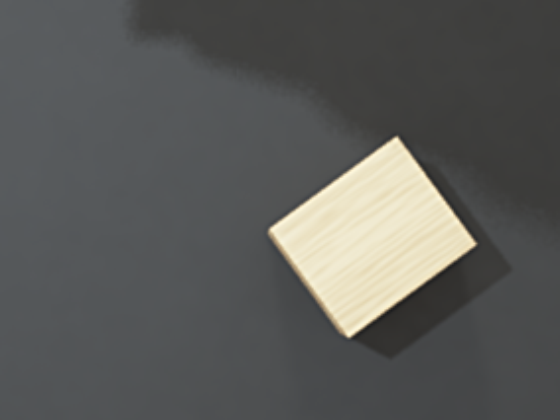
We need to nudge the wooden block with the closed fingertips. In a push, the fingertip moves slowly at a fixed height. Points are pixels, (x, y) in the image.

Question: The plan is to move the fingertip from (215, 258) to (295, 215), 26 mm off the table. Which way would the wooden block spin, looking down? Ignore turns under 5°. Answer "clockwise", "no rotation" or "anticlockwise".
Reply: clockwise

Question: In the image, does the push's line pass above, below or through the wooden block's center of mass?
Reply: Above it

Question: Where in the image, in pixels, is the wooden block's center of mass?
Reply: (367, 238)

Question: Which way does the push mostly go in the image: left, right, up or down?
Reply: right
